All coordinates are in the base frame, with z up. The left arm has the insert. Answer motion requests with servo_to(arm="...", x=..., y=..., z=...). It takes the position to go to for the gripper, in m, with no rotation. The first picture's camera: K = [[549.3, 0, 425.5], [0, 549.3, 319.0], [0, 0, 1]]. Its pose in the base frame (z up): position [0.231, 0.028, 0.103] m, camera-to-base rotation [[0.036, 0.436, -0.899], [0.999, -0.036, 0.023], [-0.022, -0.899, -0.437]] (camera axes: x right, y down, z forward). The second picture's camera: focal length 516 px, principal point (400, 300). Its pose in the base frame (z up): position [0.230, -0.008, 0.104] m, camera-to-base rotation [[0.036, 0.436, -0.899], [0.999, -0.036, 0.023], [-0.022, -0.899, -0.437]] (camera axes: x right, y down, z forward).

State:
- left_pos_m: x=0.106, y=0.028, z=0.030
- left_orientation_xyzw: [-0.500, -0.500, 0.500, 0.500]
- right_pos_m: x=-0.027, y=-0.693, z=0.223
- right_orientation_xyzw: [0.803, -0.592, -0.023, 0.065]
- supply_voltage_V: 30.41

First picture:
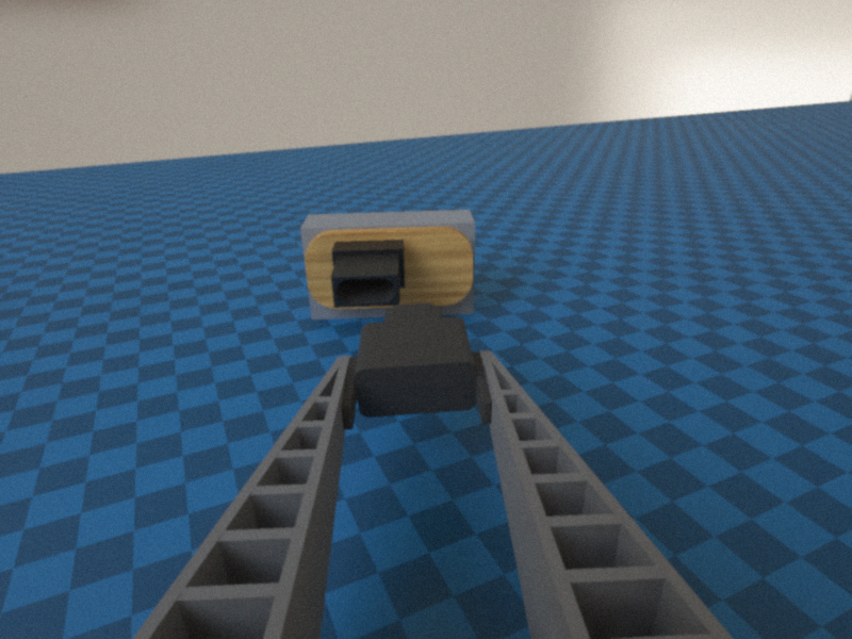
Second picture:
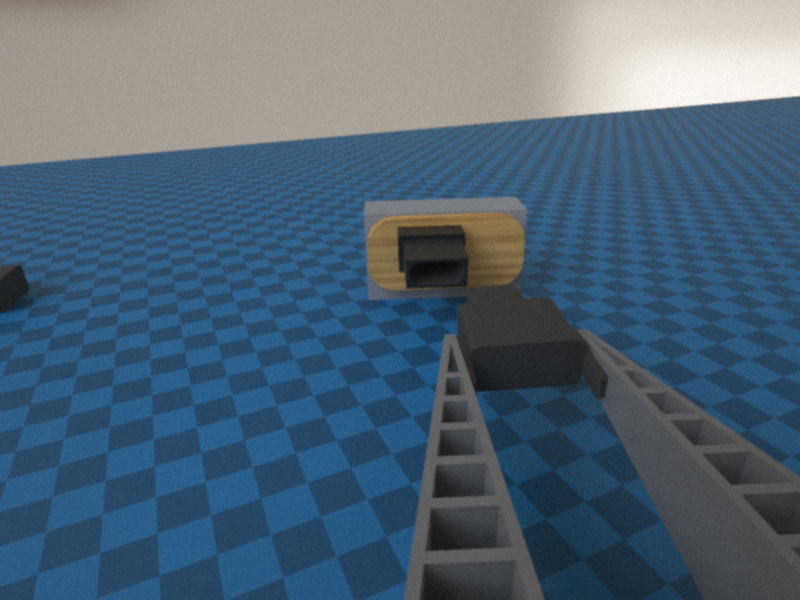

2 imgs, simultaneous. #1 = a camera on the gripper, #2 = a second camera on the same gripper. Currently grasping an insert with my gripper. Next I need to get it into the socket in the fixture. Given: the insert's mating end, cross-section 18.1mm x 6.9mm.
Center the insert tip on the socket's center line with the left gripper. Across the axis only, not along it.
servo_to(arm="left", x=0.106, y=0.012, z=0.029)
